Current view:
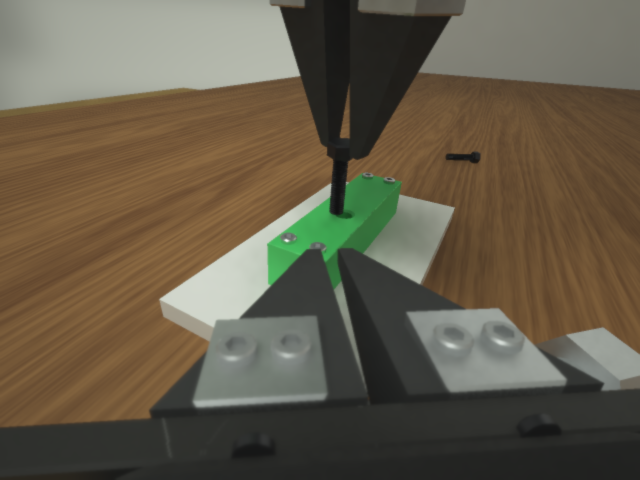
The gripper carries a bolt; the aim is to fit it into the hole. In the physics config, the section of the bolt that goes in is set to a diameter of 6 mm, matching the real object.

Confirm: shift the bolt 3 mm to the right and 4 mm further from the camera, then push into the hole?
Not yet. Swing the bolt's upper end 5° further from the camera, pivoting on its leading end. Then make that move, and push it straight in.
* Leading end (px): (336, 211)
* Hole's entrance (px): (344, 213)
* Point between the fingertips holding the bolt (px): (343, 151)
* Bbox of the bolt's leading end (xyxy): [329, 208, 343, 215]
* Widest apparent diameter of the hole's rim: 17 px
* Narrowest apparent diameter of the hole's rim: 7 px
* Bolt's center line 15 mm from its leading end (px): (339, 178)
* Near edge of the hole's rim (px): (344, 217)
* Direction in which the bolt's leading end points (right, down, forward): [-0.03, 0.81, 0.58]
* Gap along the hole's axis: 3 mm
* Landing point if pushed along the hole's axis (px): (335, 217)
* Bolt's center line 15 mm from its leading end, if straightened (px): (339, 177)
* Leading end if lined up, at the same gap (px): (345, 208)
